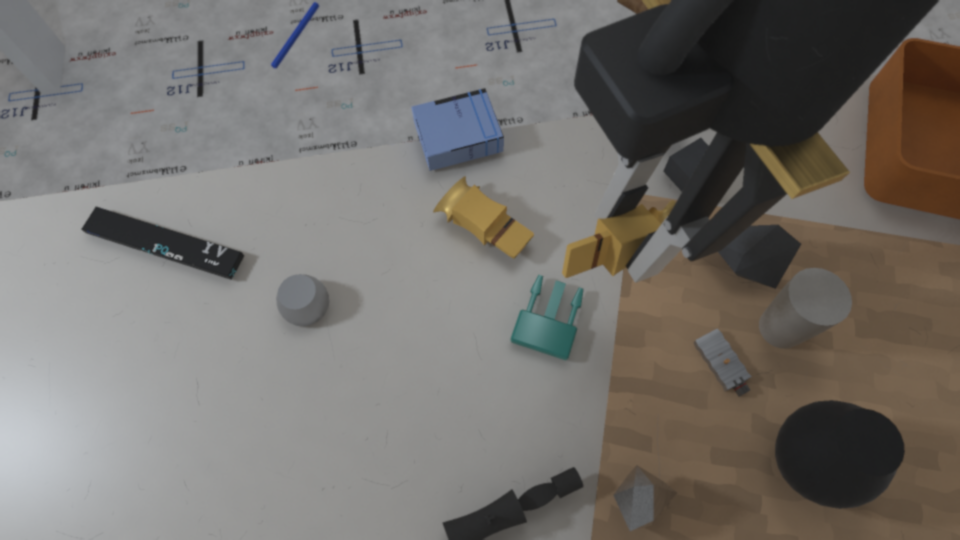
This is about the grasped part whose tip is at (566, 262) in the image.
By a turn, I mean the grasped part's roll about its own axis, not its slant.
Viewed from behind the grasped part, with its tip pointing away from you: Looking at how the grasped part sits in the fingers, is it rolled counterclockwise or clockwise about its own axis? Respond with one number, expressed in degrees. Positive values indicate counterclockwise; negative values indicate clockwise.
-16

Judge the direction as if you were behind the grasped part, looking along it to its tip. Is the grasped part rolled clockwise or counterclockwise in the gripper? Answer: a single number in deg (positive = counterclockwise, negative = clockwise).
-16

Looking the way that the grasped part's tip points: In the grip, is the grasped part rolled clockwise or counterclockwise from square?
Clockwise
